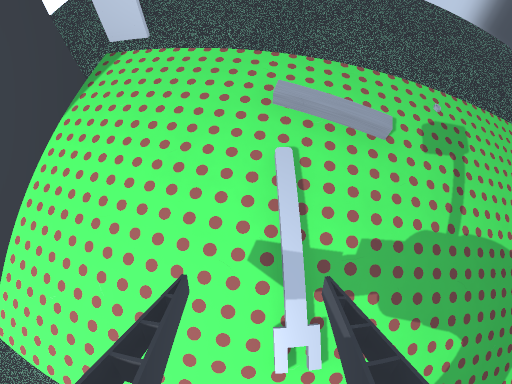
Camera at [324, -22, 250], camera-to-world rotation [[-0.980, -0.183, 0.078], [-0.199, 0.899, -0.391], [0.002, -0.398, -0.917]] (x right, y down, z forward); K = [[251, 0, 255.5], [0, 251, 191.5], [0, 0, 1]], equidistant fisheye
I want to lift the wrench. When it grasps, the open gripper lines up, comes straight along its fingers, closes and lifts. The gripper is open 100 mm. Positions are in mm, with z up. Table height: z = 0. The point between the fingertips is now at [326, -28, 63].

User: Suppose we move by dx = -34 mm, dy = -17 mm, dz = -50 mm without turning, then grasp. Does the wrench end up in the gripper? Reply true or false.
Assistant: true

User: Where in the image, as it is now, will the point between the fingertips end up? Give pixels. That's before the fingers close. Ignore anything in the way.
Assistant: [294, 277]

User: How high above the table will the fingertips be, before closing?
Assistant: 13 mm

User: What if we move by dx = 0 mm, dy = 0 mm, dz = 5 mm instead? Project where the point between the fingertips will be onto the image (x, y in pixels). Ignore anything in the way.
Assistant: [255, 286]

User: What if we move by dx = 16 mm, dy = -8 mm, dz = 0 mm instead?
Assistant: [236, 271]
